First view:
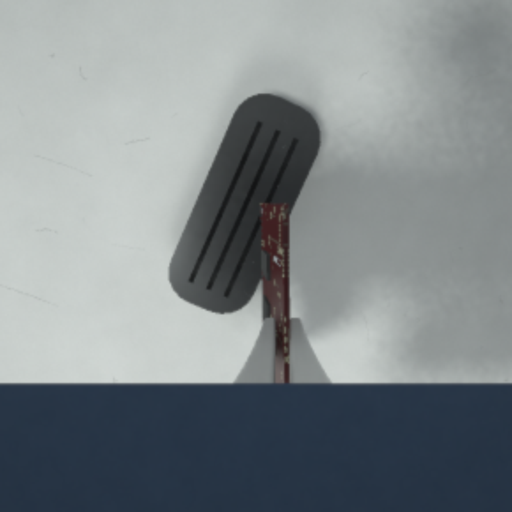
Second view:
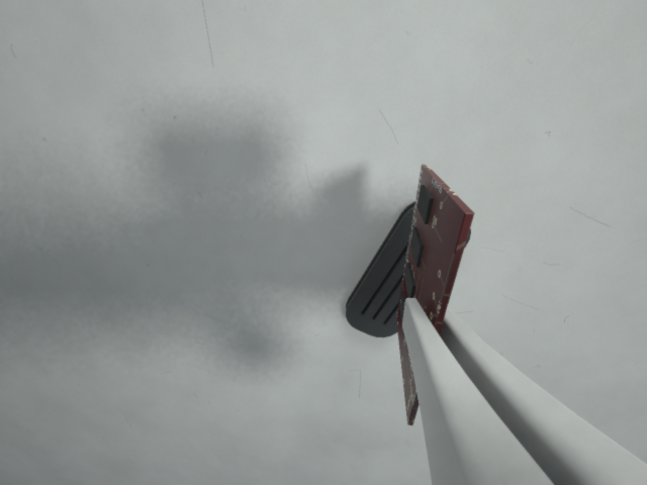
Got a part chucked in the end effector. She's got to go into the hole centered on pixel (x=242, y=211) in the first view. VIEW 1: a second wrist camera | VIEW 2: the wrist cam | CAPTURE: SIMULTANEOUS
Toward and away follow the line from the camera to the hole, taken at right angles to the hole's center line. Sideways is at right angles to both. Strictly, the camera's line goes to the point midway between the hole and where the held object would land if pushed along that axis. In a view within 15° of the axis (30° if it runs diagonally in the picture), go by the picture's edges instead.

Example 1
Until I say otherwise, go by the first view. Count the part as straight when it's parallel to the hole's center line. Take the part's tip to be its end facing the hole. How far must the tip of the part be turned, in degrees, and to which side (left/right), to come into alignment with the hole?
5 degrees, right
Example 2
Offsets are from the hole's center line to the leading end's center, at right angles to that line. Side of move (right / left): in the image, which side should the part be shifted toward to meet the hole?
Left
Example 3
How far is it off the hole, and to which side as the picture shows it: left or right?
7.2 mm to the right
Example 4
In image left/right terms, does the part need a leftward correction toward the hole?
Yes
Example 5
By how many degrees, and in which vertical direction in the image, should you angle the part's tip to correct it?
4° up
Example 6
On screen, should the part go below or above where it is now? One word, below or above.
above
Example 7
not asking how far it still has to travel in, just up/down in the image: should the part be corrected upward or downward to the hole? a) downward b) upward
b
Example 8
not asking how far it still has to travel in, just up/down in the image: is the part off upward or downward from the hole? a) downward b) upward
a
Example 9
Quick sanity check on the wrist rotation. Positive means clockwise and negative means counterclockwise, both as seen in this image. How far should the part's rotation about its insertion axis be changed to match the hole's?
25°
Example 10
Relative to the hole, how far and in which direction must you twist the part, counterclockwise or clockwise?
Twist it 25° clockwise.
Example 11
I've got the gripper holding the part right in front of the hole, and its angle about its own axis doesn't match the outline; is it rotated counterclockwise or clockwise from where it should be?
It's rotated 25° counterclockwise from where it should be.
